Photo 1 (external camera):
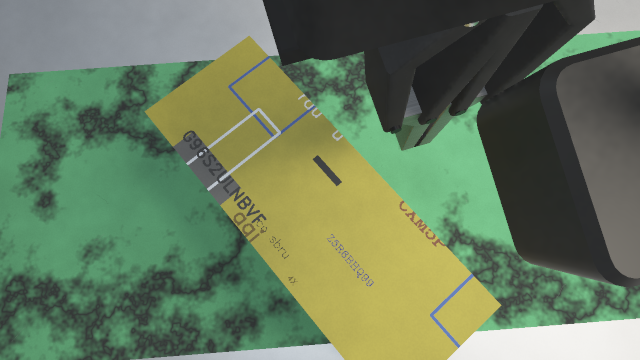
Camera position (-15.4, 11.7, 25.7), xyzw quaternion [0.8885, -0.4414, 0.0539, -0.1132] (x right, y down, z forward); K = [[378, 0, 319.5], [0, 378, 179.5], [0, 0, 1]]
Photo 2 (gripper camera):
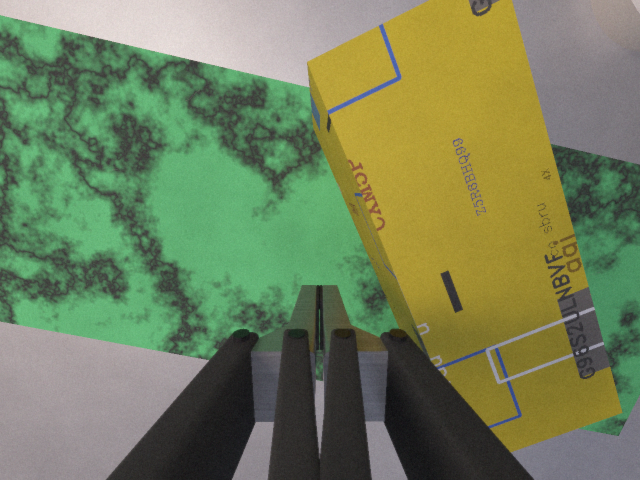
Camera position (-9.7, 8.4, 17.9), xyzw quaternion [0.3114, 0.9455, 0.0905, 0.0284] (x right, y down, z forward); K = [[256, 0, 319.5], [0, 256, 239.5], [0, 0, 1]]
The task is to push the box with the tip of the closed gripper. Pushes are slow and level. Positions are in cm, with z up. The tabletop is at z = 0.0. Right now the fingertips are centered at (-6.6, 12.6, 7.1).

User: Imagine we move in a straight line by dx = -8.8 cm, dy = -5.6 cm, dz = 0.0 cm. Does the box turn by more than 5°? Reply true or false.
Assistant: true

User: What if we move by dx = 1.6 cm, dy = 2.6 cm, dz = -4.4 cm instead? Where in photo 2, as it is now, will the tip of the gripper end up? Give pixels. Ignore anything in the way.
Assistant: (324, 321)

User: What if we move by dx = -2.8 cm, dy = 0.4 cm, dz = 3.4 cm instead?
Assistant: (399, 315)

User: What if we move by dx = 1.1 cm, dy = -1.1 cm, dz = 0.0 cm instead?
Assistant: (284, 302)
